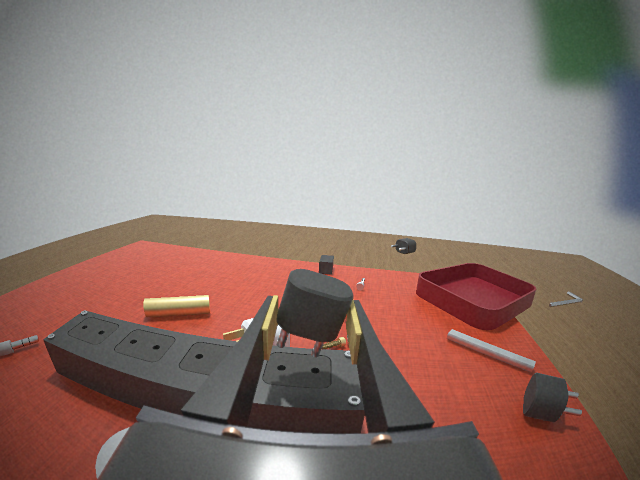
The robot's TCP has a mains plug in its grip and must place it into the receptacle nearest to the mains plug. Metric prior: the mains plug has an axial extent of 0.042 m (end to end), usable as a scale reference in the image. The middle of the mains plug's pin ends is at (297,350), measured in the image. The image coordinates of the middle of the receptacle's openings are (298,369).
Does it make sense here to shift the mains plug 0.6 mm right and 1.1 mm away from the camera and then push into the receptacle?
Not yet. Tilt the mains plug's top 15° left, pivoting on its tip. Then make that move, and slide it straight in.

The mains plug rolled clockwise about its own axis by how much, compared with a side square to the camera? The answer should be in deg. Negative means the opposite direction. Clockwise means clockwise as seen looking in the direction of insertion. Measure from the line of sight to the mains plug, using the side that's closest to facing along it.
-8

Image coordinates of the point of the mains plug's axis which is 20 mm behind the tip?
(308,320)

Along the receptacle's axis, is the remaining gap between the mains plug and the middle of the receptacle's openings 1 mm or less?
no

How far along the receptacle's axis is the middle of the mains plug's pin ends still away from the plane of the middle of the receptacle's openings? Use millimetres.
14.0 mm

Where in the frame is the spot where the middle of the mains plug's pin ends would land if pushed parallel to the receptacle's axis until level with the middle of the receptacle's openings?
(297,370)

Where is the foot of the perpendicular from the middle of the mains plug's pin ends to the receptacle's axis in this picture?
(298,349)
